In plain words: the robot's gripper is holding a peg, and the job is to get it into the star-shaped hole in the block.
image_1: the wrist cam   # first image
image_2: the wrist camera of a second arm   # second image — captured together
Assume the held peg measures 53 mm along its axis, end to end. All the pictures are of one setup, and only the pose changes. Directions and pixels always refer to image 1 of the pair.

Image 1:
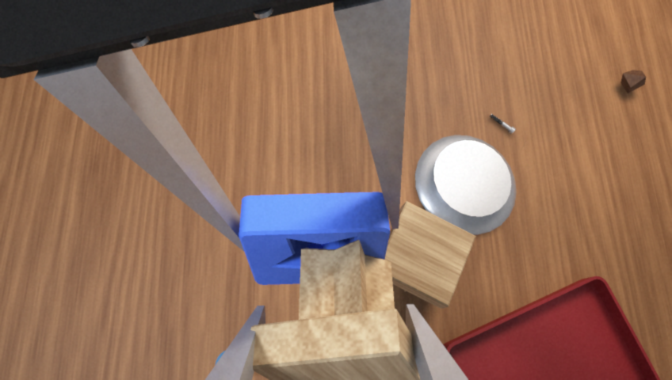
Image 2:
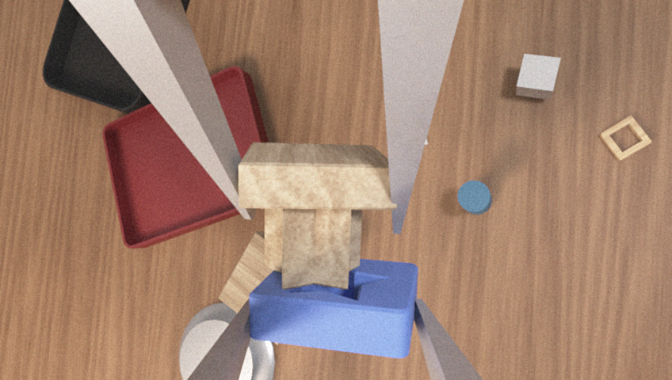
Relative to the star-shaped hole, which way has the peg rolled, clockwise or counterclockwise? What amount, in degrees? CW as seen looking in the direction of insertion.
18° counterclockwise
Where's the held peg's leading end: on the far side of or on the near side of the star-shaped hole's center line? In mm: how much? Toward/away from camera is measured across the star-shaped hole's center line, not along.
0.7 mm to the far side
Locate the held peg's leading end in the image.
(342, 260)
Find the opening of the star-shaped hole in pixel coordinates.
(323, 258)

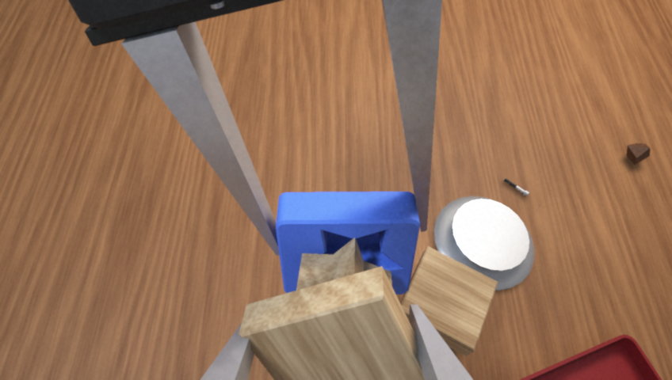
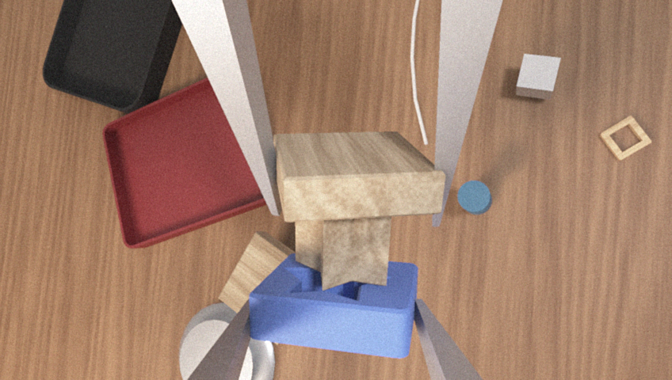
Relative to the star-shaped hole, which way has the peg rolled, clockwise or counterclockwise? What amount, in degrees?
23° counterclockwise
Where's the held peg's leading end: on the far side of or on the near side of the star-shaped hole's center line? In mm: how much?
4.9 mm to the far side
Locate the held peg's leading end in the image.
(343, 271)
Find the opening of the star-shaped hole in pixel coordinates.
(353, 258)

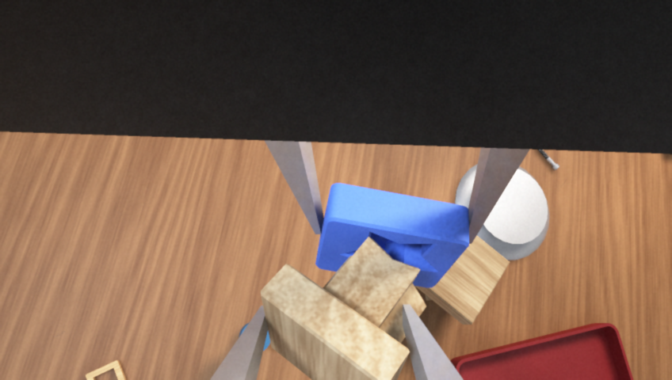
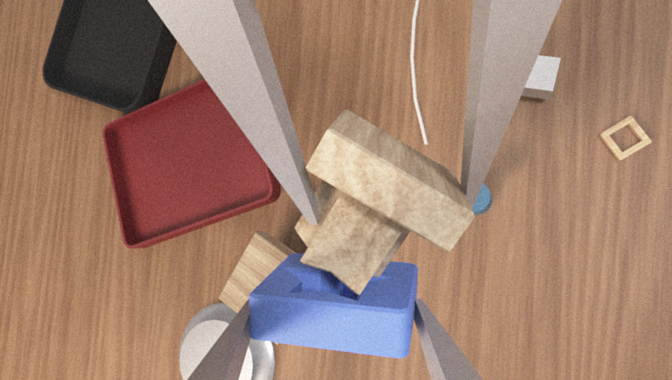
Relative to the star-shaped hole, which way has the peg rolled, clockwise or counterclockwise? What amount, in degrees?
7° counterclockwise
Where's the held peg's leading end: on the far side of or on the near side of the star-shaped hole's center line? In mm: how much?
3.9 mm to the near side
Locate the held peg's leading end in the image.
(390, 271)
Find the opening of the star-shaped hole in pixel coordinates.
(392, 256)

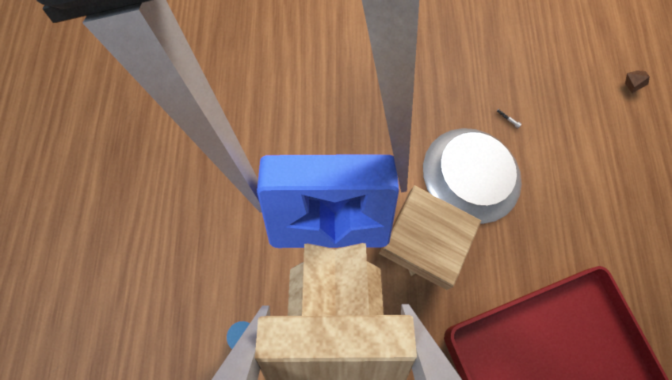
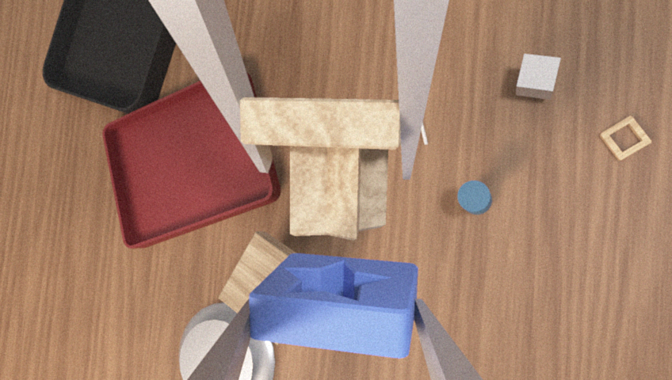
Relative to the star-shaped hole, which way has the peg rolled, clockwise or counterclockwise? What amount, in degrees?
0°
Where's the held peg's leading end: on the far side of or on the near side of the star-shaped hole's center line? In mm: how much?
0.0 mm
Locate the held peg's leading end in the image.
(335, 260)
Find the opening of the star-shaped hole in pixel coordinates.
(334, 218)
